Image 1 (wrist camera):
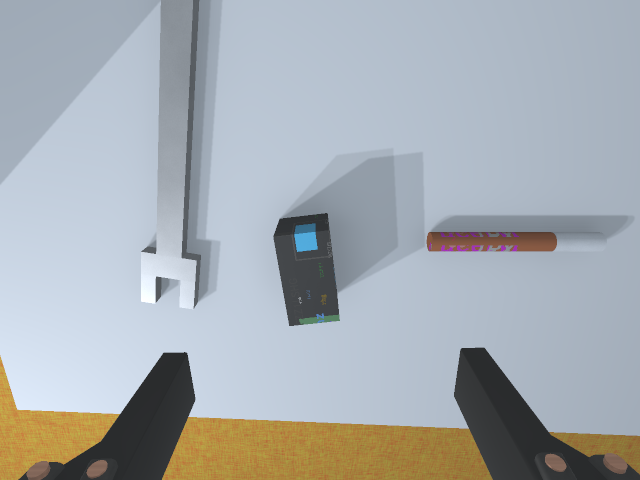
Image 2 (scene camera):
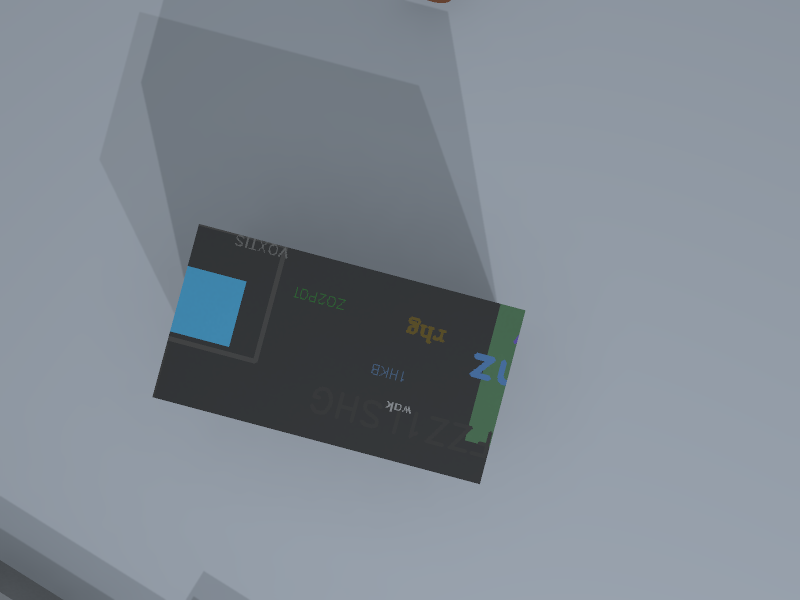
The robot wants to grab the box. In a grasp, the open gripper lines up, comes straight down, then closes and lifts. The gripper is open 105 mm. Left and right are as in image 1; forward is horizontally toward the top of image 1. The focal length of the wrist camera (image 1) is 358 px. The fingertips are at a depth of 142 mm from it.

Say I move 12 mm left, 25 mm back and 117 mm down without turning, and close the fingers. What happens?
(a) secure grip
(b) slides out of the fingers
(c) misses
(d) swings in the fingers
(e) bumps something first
c
